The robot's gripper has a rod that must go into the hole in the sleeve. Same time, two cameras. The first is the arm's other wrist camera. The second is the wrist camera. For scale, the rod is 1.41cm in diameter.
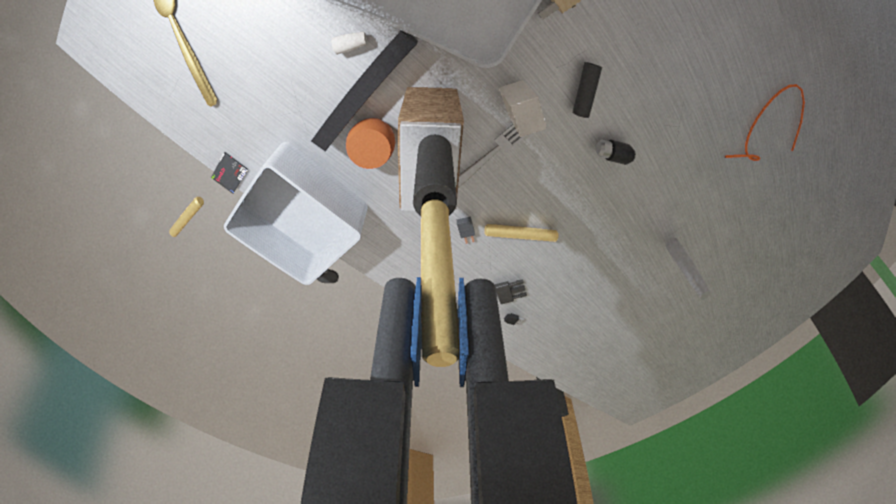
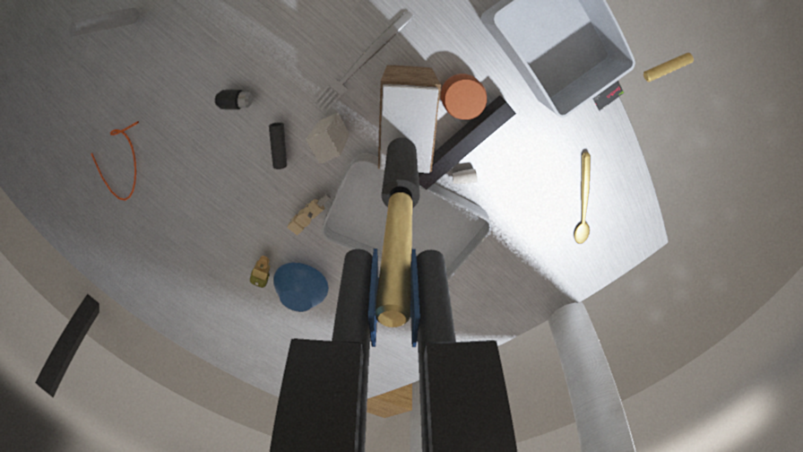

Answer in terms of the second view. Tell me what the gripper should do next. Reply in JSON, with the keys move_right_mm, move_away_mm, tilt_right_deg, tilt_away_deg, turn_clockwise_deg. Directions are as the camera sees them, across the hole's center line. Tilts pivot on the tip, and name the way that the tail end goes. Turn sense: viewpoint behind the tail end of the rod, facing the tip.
{"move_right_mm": 0.0, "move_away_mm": 0.0, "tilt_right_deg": 1, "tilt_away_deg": 2, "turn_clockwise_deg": 0}
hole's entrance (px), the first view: (434, 203)
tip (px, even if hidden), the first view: (434, 209)
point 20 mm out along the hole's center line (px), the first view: (434, 225)
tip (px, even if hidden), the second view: (400, 201)
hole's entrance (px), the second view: (400, 196)
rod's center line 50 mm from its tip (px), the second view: (396, 255)
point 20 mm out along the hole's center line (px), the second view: (400, 214)
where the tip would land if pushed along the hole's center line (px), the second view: (400, 196)
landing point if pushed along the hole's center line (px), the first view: (434, 203)

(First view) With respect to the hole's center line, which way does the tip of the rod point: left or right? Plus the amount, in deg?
left, 1°
